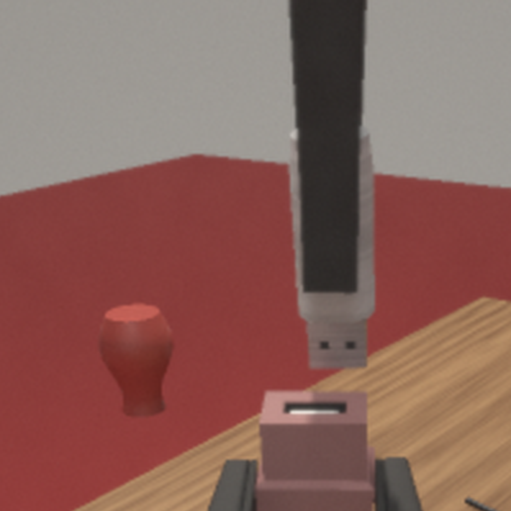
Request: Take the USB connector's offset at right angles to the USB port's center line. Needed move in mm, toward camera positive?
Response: 13.4 mm

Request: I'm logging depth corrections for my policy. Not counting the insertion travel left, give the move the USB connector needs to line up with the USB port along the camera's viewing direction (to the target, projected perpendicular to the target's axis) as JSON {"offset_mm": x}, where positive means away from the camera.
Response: {"offset_mm": -13.4}

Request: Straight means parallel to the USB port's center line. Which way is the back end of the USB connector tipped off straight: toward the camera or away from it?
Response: The back end is tipped toward the camera.

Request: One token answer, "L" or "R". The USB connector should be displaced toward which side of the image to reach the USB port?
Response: L

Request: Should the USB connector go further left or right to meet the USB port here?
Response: left
